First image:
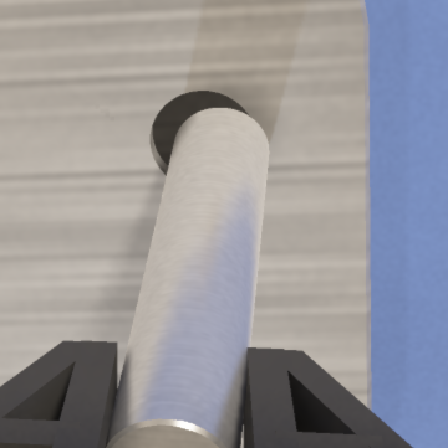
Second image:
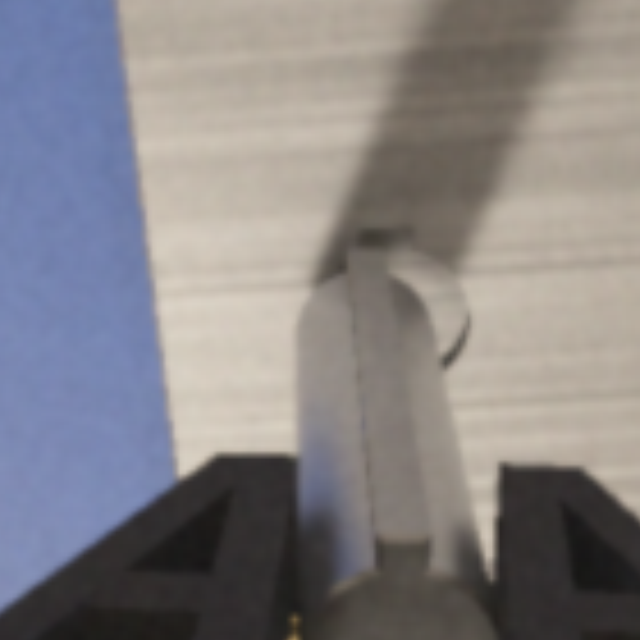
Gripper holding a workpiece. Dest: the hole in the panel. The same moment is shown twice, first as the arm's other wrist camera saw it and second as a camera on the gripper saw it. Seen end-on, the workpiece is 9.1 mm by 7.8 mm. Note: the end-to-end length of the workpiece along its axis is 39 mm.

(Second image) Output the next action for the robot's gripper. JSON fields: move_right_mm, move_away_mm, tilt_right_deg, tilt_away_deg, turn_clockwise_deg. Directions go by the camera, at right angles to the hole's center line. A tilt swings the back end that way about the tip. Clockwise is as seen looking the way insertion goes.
{"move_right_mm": 1.6, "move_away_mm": 0.0, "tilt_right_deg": -2, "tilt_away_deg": 7, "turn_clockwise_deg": -5}
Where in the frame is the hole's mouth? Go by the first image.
(203, 141)
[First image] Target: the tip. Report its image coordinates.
(221, 148)
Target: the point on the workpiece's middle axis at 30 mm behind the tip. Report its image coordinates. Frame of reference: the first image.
(184, 375)
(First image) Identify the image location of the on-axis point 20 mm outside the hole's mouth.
(185, 242)
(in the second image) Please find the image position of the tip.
(364, 335)
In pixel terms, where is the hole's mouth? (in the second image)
(392, 320)
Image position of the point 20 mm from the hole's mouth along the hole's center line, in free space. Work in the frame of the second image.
(401, 499)
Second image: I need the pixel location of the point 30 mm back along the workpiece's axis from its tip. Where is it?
(389, 560)
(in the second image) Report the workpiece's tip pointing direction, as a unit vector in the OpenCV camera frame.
[0.00, -0.29, 0.96]
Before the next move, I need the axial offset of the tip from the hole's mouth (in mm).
2 mm
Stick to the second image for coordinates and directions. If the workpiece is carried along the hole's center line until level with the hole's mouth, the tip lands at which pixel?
(364, 321)
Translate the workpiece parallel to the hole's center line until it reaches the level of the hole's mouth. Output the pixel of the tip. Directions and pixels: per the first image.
(222, 141)
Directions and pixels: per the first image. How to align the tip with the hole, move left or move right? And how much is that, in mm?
left, 2 mm
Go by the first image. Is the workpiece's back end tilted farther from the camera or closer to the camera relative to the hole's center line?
farther
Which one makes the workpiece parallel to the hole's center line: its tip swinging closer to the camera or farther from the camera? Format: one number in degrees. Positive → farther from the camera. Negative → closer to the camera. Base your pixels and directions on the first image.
8
